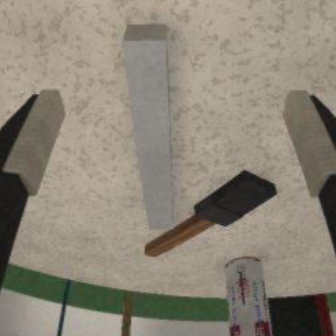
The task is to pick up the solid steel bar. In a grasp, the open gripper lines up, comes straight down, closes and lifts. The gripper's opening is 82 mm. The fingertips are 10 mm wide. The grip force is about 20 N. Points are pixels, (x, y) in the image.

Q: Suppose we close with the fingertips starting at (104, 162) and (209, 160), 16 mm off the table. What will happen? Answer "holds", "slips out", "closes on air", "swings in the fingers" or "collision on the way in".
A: holds
